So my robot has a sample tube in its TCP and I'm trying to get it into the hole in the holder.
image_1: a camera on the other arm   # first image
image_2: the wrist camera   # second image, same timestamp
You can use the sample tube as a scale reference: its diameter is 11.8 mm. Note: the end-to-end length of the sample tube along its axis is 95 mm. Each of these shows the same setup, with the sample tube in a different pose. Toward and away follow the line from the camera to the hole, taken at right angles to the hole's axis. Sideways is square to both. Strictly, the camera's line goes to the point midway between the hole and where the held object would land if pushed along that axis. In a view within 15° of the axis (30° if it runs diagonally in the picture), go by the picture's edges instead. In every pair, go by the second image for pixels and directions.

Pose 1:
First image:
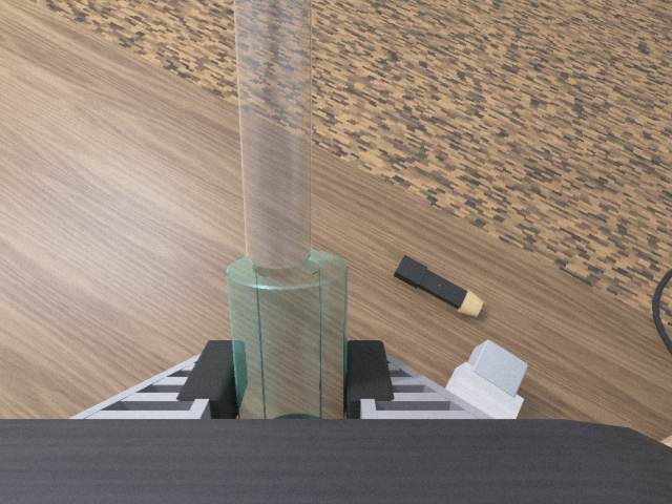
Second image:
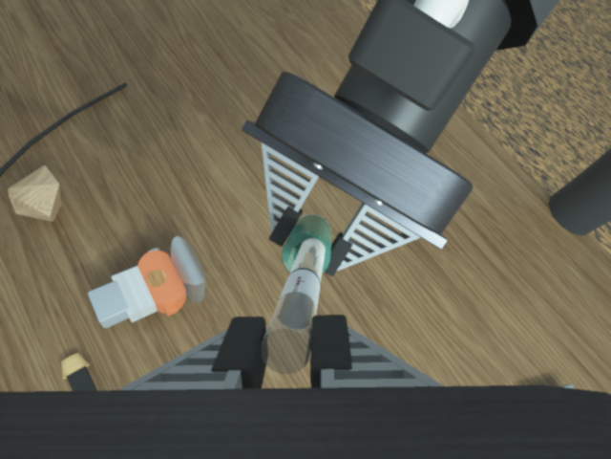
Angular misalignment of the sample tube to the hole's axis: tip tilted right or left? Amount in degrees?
1° right
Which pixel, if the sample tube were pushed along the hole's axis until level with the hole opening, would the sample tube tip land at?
[313, 248]
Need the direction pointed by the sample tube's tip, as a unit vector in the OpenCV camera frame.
[0.09, -0.20, 0.98]

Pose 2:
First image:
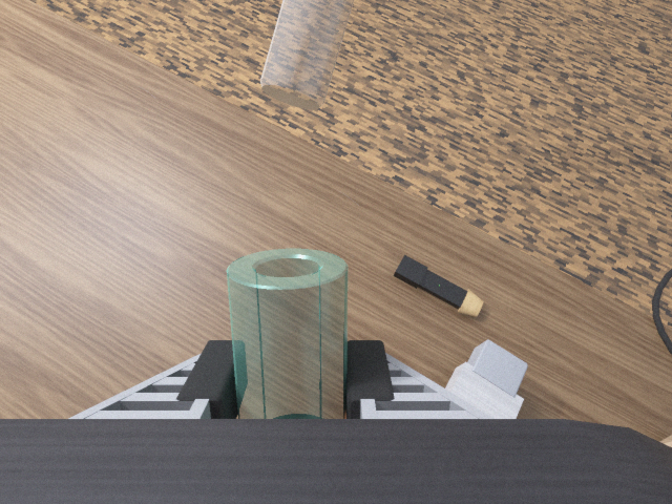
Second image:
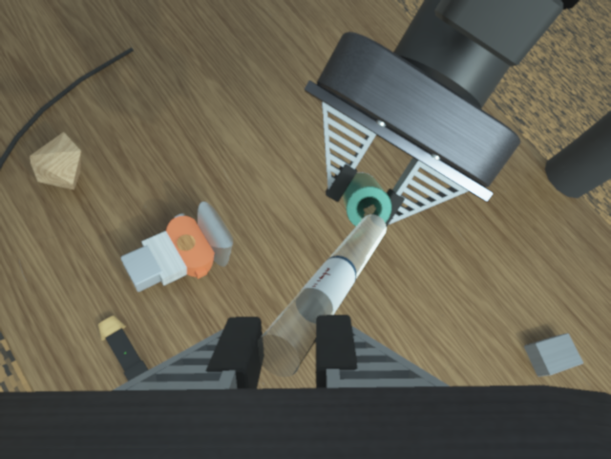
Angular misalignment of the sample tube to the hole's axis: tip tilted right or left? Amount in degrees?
20° right
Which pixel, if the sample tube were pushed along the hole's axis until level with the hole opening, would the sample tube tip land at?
[365, 209]
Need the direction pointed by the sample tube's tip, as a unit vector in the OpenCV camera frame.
[0.39, -0.33, 0.86]

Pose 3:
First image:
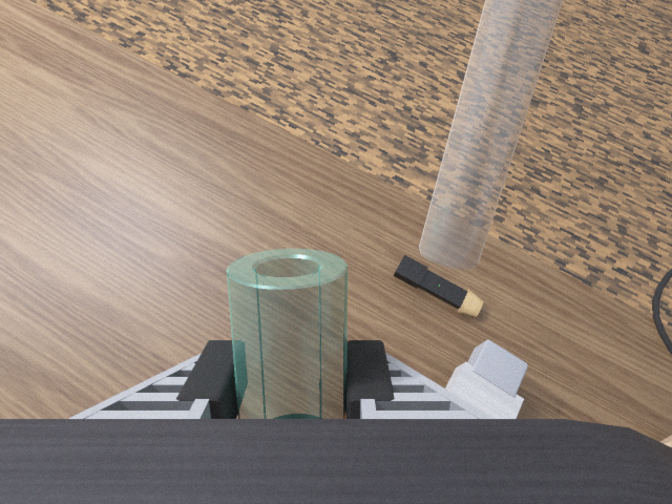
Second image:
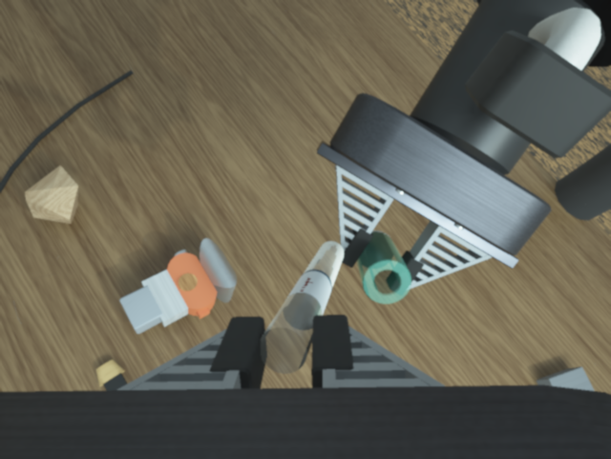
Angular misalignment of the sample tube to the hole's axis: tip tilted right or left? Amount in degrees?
7° right
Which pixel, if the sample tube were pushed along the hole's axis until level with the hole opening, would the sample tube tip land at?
[331, 251]
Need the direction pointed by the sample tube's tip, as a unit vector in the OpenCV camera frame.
[0.19, -0.18, 0.96]
